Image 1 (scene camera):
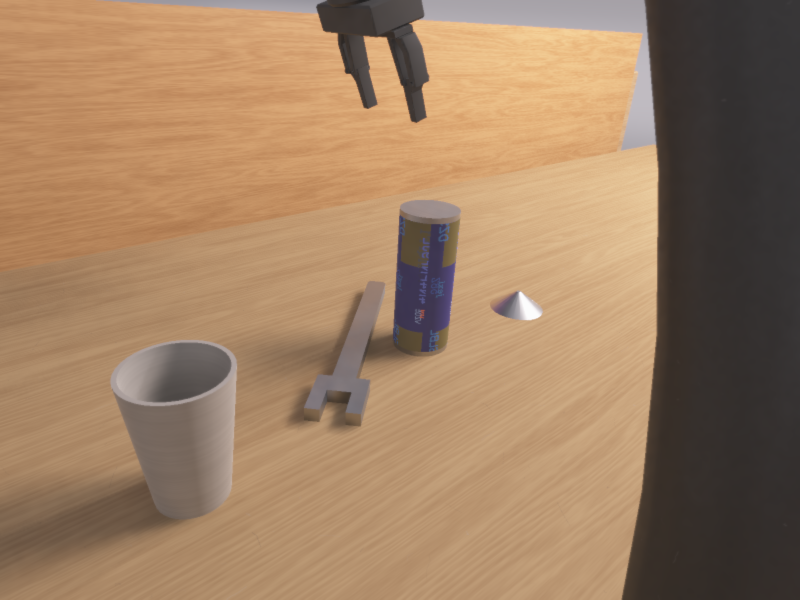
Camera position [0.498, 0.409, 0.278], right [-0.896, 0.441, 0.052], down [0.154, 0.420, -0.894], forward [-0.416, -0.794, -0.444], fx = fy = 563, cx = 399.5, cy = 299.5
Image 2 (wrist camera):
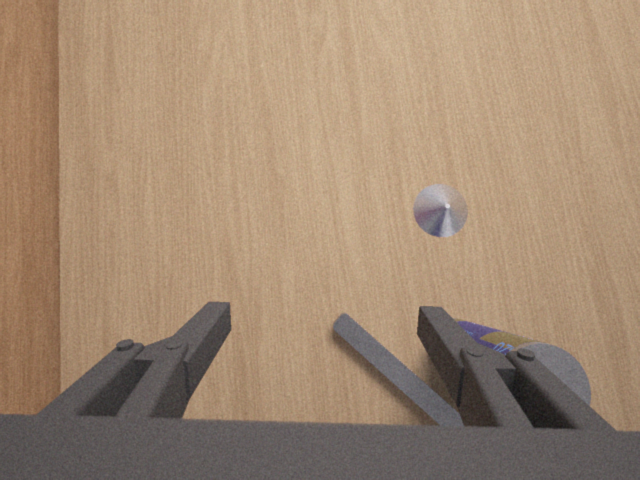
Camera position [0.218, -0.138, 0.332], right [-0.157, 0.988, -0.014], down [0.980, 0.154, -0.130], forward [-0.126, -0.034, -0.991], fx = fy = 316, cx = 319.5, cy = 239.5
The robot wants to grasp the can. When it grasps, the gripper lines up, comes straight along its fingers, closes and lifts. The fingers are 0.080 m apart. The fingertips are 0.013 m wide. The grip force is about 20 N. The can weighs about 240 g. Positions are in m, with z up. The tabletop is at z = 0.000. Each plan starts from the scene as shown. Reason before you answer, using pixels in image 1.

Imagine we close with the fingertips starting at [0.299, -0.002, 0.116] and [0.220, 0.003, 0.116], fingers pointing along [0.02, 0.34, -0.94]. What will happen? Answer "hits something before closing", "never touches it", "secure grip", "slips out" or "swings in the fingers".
Open fingertips: [387, 232] and [469, 224]
Their height above the table: 0.116 m
Way in: clear.
The fingers overlap it by 0.021 m from their tips.
Width at the pads: 0.052 m
Once gripped, the pads press on it head-on.
Weight: about 240 g
Center of mass: [424, 279]
The pads can hold that.
Answer: secure grip

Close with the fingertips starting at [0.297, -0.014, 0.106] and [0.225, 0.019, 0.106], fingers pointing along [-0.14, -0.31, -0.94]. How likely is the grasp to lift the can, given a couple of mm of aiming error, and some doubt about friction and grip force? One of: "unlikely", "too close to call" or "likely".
Open fingertips: [382, 238] and [472, 241]
Their height above the table: 0.106 m
Way in: clear.
The fingers overlap it by 0.033 m from their tips.
Width at the pads: 0.052 m
Once gripped, the pads press on it head-on.
Weight: about 240 g
Center of mass: [424, 279]
The pads can hold that.
Answer: likely
